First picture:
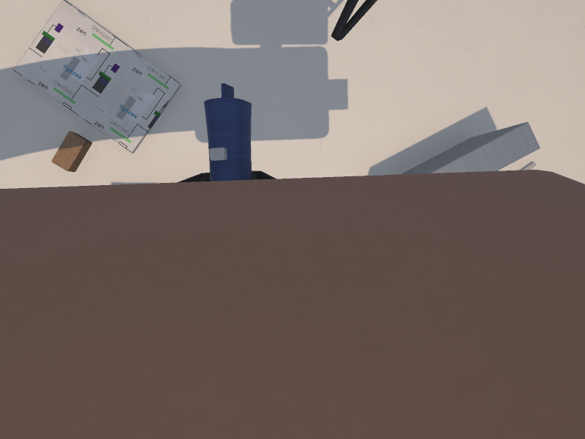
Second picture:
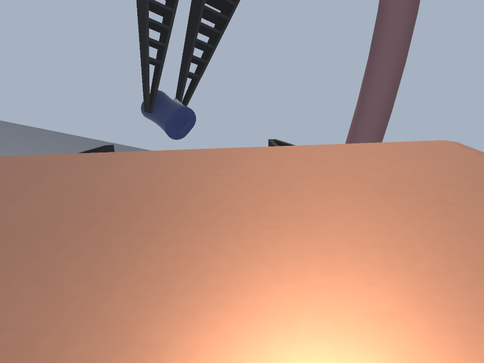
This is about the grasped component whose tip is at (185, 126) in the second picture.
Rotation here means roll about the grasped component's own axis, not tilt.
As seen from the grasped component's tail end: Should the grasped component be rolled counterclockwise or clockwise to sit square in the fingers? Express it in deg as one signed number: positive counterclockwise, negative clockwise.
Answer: -23

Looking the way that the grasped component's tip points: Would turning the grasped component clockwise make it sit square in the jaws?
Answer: yes
